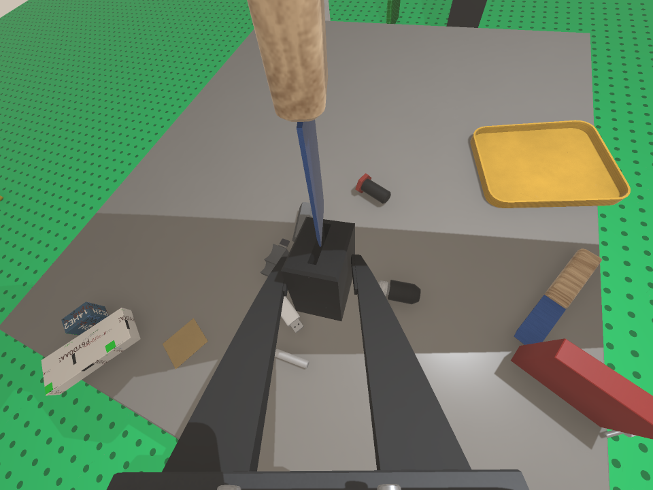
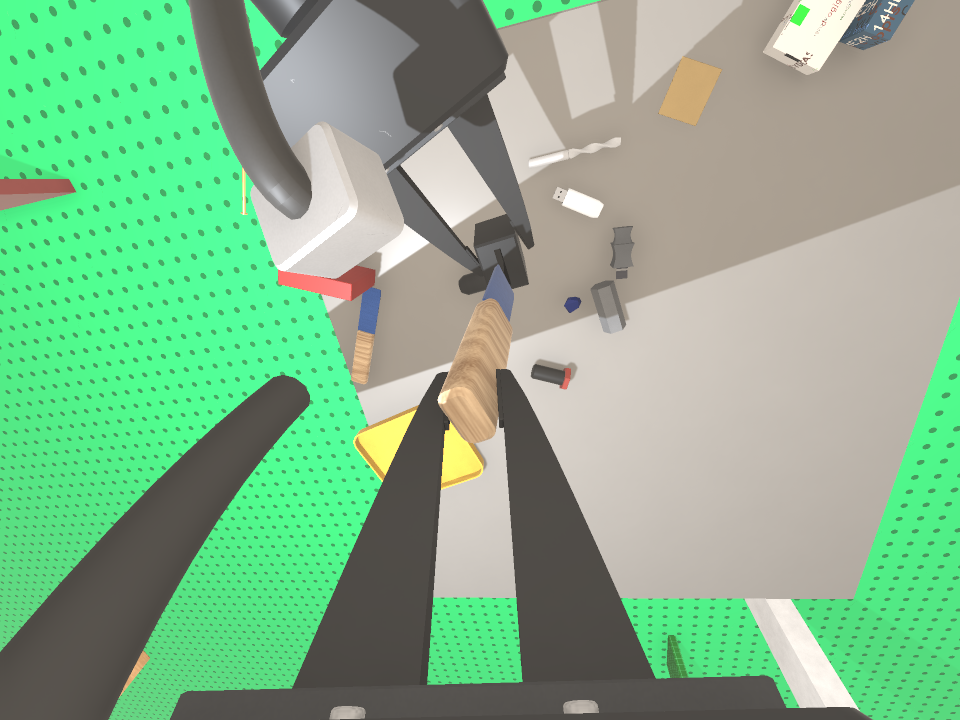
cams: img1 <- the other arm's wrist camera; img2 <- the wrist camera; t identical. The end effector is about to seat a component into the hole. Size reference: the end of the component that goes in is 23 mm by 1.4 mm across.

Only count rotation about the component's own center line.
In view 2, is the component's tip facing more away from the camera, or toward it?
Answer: Away
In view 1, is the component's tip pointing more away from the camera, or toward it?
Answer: Away
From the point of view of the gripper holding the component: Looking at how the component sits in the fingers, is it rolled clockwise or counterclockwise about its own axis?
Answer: Counterclockwise
